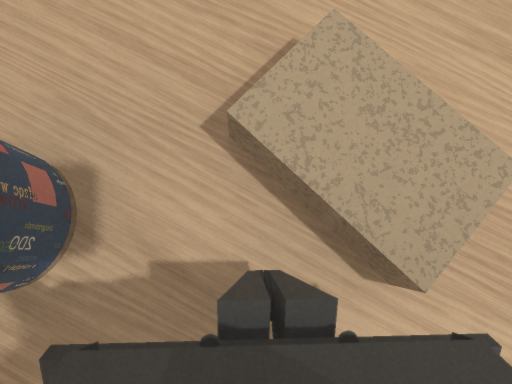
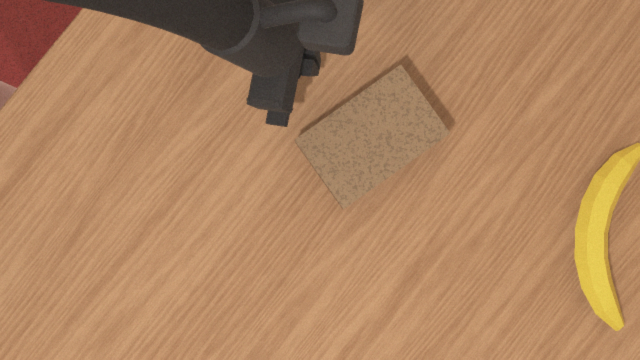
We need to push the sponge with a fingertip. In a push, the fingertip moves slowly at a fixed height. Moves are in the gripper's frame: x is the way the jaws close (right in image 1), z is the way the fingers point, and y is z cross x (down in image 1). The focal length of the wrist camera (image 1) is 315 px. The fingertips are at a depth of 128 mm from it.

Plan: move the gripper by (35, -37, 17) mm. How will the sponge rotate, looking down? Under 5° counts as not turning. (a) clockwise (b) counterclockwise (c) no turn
c

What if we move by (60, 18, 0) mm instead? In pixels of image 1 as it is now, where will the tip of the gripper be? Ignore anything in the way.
(401, 314)

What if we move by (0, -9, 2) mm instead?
(263, 255)
